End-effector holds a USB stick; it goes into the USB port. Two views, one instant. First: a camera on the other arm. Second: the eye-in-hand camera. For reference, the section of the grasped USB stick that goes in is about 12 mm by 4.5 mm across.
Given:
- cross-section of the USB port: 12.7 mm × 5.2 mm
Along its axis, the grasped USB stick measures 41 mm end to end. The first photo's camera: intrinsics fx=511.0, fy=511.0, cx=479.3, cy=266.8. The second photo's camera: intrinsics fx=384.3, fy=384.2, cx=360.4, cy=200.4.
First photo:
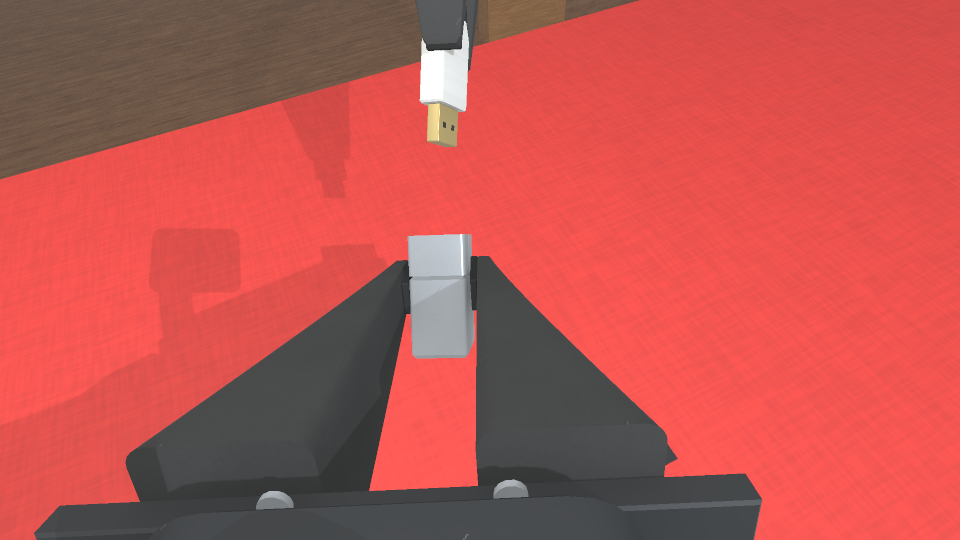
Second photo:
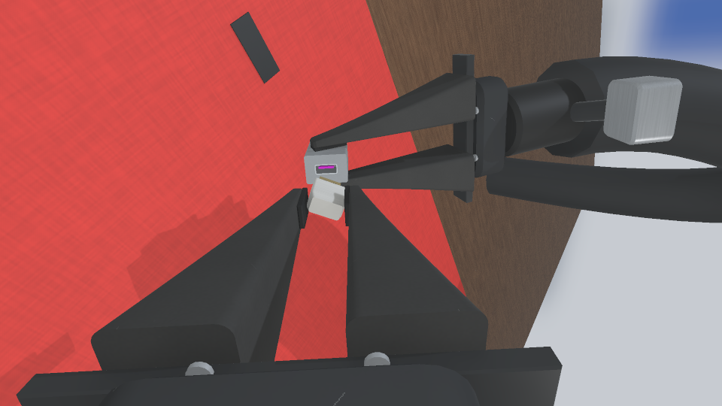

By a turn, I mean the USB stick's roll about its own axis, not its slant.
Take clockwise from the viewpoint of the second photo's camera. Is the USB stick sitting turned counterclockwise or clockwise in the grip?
clockwise

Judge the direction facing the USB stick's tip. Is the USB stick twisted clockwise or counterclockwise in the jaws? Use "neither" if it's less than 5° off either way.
counterclockwise
